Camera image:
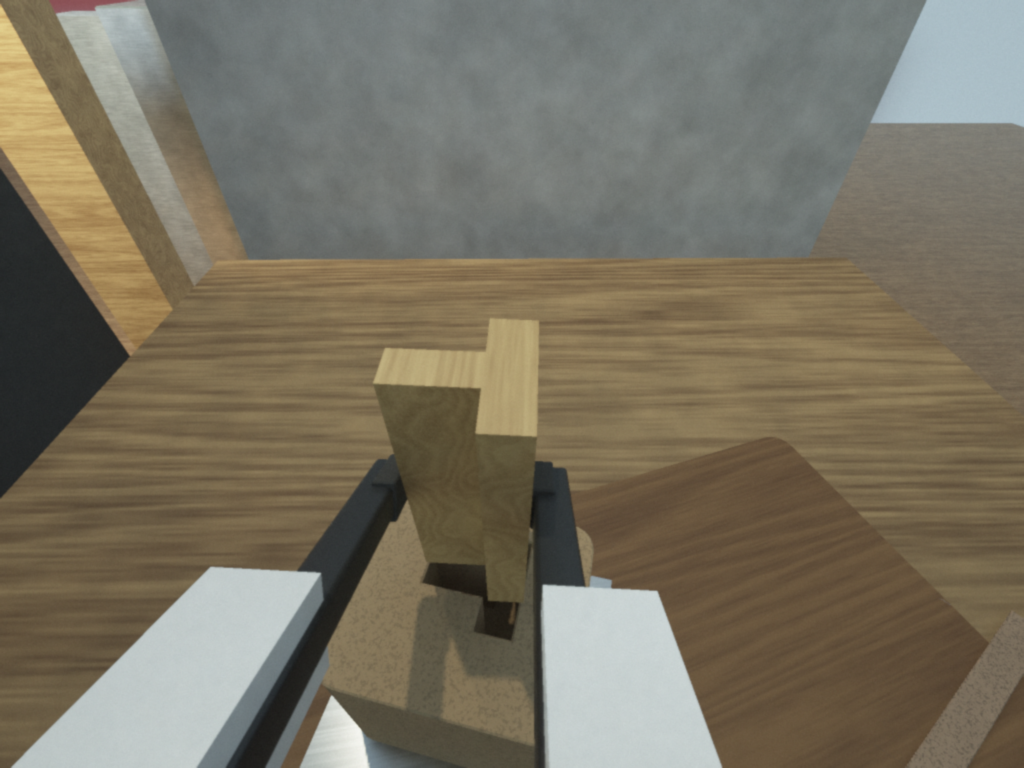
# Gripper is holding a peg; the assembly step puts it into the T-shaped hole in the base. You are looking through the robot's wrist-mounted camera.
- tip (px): (476, 549)
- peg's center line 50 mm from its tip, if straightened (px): (469, 466)
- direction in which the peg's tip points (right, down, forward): [-0.01, 0.68, 0.73]
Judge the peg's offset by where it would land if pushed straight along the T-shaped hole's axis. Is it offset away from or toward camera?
Away
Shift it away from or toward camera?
Toward
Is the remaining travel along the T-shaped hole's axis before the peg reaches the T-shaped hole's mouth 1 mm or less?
no
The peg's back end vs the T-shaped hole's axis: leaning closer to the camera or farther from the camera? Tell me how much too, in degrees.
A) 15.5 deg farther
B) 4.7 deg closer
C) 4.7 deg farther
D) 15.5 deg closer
B
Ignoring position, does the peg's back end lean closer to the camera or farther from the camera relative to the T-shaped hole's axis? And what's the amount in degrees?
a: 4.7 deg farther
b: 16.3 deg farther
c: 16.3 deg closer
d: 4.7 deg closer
d
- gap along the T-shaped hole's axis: 11.0 mm
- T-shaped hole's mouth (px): (474, 576)
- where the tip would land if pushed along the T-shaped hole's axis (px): (478, 563)
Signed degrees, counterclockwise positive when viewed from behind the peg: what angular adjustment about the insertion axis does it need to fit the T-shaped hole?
-10.1
